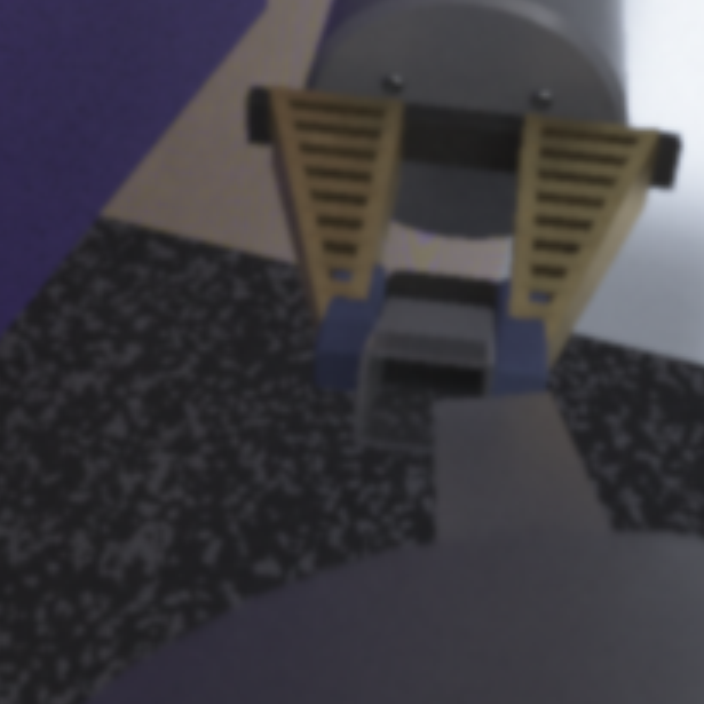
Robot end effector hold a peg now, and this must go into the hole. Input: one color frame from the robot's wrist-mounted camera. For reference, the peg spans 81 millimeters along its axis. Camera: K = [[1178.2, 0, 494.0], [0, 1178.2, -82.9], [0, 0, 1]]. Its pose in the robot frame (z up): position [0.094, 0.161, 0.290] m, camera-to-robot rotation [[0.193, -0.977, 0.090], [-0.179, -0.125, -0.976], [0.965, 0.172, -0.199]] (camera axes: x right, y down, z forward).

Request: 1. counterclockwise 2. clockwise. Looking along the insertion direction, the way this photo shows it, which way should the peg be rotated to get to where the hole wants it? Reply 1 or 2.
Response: 2

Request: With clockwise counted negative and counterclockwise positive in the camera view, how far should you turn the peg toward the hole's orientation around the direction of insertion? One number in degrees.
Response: -10°

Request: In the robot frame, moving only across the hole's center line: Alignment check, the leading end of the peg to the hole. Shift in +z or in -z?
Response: -z

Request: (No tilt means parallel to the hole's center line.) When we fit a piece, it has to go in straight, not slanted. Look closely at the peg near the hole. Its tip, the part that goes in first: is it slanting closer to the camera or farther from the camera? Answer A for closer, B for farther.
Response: B

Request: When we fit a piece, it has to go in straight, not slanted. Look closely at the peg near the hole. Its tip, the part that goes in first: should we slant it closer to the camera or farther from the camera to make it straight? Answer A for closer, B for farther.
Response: A

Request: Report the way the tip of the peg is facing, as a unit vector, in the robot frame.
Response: [-0.08, -0.97, -0.22]

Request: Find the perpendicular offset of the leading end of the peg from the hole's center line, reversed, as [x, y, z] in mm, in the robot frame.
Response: [-0.5, 2.1, -11.9]

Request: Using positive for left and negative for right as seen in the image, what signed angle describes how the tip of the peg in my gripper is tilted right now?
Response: 3°

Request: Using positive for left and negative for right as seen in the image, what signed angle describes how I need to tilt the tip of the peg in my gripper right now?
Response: -3°

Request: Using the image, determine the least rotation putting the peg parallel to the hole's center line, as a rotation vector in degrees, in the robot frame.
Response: [-3, -1, 5]

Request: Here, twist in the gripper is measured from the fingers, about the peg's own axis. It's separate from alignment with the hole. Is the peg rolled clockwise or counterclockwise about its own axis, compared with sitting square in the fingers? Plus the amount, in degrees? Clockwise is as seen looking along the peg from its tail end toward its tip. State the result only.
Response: 0°
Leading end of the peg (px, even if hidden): (493, 435)
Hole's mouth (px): (423, 403)
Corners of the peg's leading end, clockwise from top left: (440, 406), (542, 398), (547, 465), (444, 474)
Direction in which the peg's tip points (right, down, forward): [-0.06, 0.16, 0.98]
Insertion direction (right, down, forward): [0.01, 0.09, 1.00]
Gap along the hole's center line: 10.2 mm
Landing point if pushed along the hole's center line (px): (494, 414)
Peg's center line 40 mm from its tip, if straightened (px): (491, 546)
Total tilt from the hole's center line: 6°
